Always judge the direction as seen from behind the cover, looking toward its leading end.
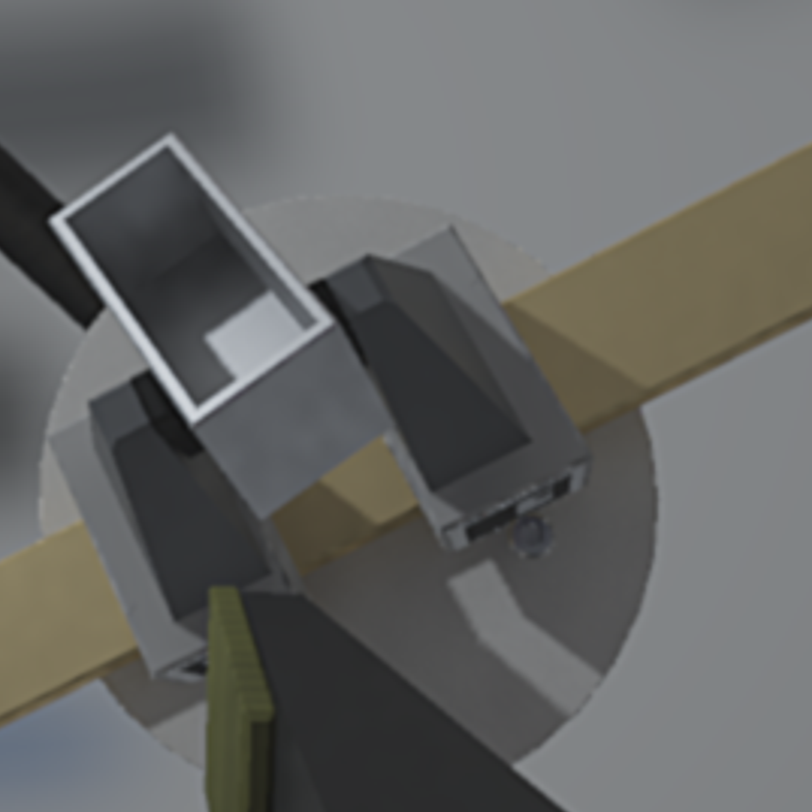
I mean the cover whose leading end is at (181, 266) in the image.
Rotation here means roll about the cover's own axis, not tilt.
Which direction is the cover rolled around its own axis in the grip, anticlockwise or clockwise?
clockwise
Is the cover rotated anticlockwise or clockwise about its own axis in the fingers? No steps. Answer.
clockwise
